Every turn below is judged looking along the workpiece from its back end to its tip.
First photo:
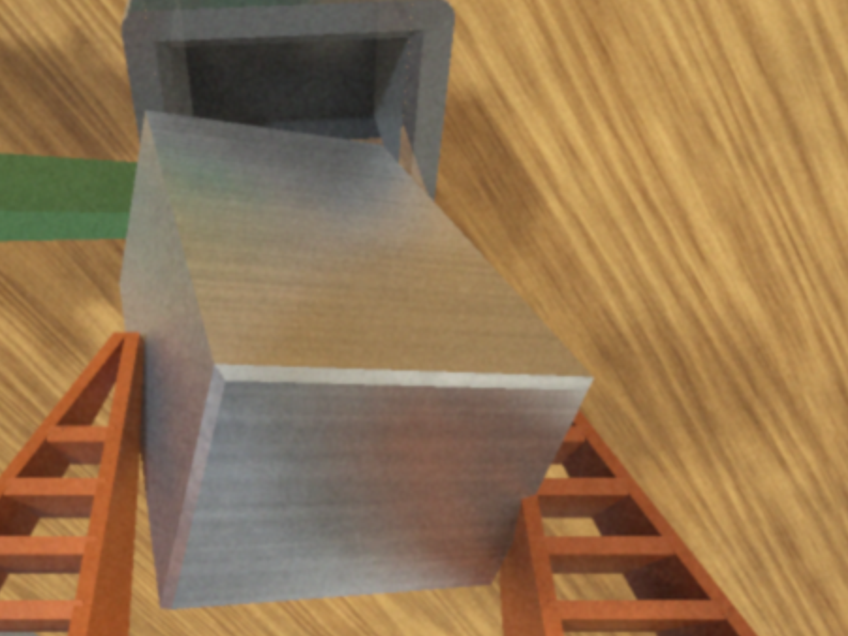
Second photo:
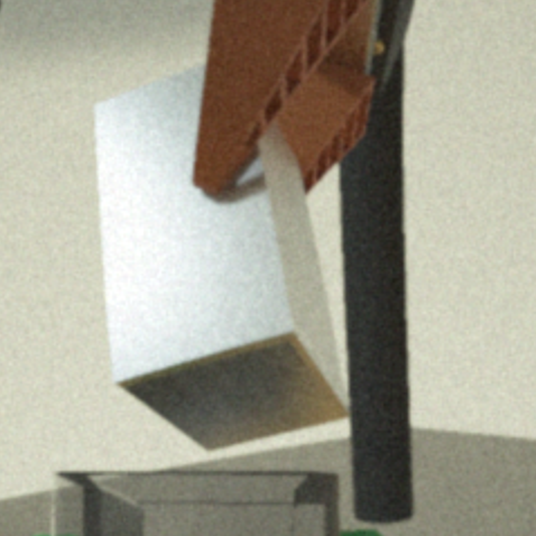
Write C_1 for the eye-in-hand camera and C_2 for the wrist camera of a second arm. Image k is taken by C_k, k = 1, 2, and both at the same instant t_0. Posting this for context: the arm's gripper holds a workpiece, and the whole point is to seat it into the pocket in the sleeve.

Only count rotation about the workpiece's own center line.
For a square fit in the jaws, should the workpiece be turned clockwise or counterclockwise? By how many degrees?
14 degrees counterclockwise

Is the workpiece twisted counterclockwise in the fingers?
no
